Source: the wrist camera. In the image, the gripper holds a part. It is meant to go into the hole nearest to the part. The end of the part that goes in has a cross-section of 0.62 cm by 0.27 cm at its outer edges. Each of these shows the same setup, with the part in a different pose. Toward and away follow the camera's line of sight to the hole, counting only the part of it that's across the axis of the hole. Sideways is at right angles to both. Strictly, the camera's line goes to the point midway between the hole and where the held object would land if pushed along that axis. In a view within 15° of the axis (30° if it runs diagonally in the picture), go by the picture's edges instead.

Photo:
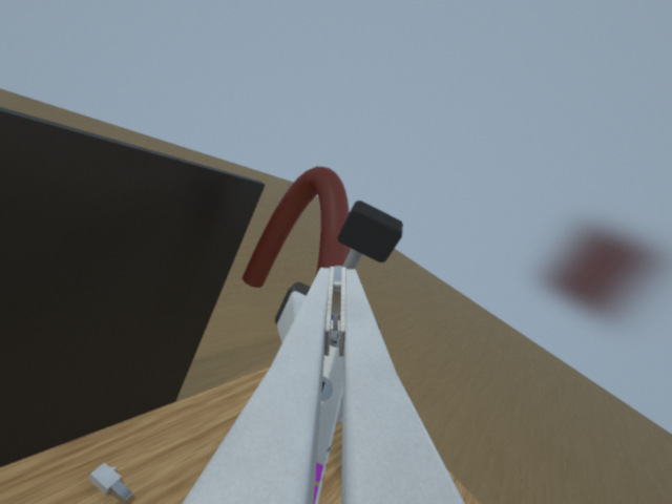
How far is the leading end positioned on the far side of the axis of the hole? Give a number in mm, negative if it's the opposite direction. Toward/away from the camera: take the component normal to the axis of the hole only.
-1.9
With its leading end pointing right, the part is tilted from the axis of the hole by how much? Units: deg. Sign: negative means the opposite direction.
19.1
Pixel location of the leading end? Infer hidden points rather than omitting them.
(334, 339)
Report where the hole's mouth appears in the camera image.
(335, 337)
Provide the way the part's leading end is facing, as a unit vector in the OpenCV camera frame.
[-0.03, 0.85, 0.52]

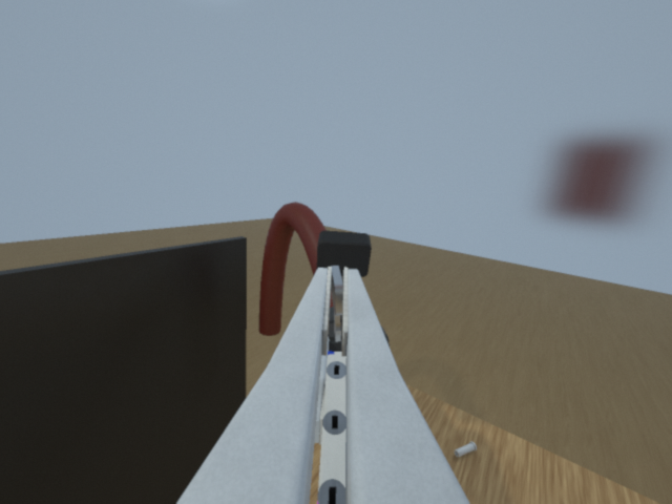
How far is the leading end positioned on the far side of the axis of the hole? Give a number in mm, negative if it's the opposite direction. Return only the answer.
-1.3
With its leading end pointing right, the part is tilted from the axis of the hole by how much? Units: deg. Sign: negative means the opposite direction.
2.6
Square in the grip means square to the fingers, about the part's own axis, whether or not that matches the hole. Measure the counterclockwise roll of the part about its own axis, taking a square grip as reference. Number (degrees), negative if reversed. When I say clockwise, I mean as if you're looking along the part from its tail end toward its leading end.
9.5
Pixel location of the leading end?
(337, 340)
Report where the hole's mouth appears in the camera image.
(336, 369)
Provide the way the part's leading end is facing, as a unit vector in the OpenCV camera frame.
[0.02, 0.86, 0.52]

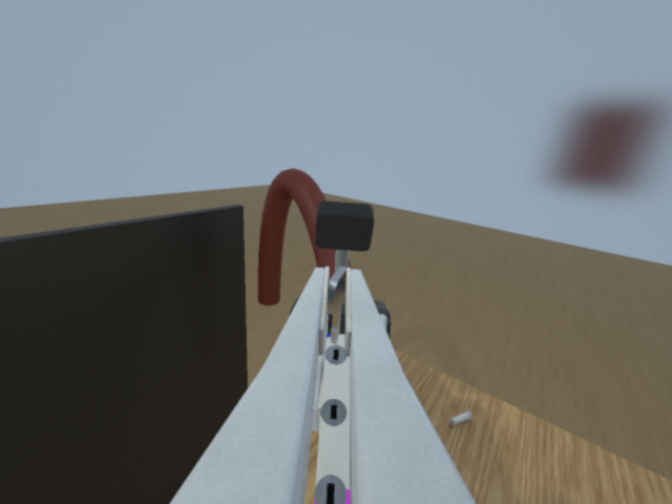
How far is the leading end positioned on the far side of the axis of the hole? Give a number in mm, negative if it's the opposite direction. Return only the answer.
1.0
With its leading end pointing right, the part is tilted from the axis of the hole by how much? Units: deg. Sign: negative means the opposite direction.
-1.3
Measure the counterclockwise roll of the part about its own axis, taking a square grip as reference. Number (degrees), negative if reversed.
-20.5
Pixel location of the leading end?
(334, 342)
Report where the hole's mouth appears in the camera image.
(336, 354)
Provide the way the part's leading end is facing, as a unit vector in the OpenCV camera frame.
[-0.06, 0.88, 0.47]

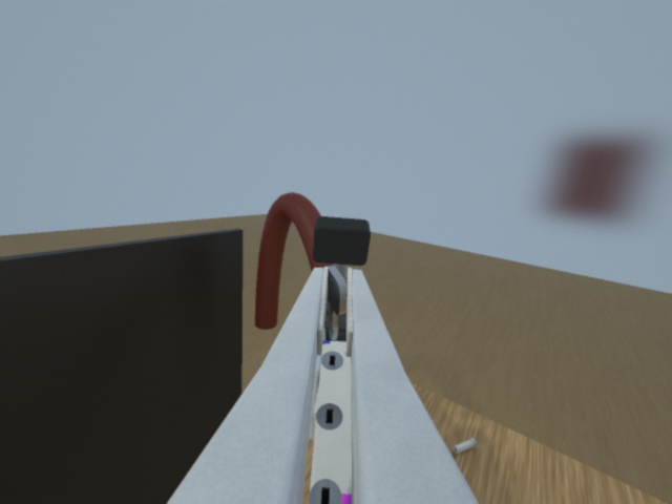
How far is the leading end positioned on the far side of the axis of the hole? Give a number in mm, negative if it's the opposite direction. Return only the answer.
5.3
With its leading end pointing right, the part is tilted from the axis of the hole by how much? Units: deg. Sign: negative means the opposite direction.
0.0
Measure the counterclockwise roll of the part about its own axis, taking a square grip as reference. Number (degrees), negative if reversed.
24.6
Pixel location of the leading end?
(333, 339)
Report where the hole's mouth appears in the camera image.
(332, 360)
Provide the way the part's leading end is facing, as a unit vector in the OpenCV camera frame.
[-0.03, 0.85, 0.53]

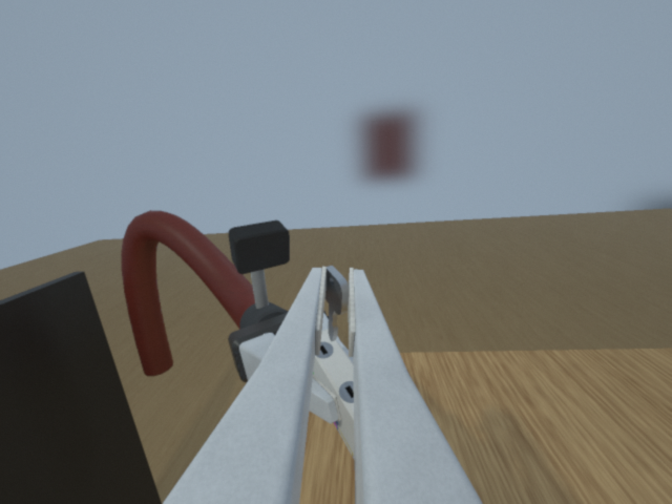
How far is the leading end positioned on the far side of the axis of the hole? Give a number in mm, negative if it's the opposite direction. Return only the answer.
-8.5
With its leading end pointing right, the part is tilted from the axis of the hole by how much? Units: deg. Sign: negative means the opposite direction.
0.1
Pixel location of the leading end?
(332, 339)
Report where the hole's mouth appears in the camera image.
(323, 349)
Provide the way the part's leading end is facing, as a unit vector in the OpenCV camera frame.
[-0.03, 0.85, 0.52]

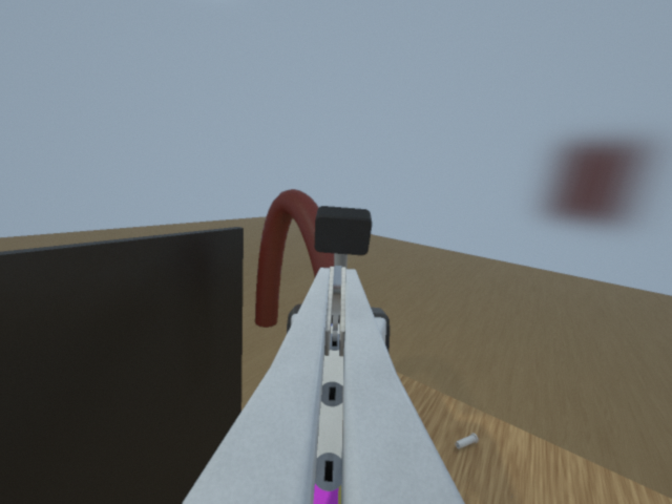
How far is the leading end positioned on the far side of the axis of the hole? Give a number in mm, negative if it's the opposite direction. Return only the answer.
0.0
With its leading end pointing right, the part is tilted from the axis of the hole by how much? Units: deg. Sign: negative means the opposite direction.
0.0
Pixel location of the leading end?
(334, 339)
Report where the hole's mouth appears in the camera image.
(334, 341)
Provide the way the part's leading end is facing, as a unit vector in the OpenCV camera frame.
[-0.03, 0.85, 0.52]

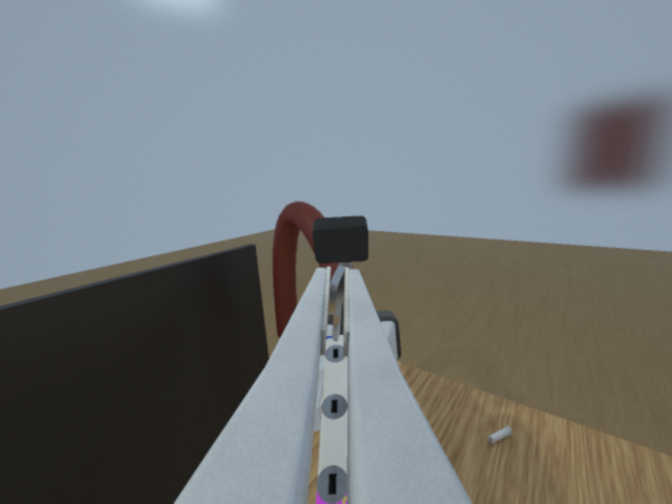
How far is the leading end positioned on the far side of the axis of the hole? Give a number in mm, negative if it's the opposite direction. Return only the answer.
0.6
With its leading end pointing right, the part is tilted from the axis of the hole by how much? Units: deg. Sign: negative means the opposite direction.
-8.0
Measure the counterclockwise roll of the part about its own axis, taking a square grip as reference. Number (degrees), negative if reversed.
-14.4
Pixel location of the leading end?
(335, 339)
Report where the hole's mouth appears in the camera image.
(335, 353)
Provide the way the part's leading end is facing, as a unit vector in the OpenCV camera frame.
[-0.03, 0.85, 0.52]

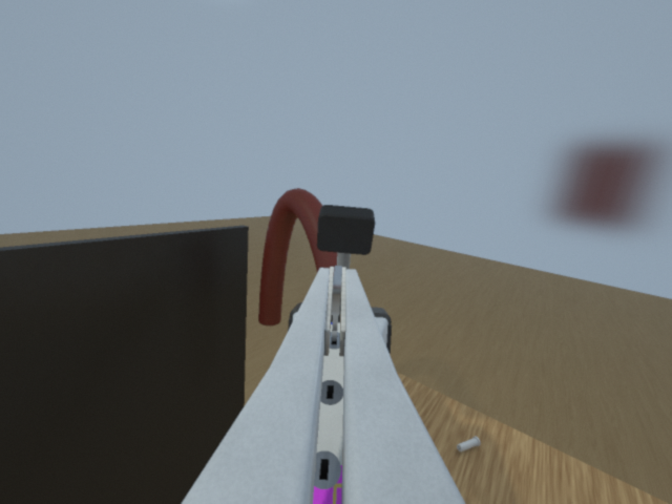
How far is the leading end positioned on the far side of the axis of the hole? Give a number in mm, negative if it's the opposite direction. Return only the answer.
0.0
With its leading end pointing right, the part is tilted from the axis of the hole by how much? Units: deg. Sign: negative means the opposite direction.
-0.4
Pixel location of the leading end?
(334, 339)
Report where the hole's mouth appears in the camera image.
(334, 340)
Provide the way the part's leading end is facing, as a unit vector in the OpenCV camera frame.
[-0.04, 0.85, 0.52]
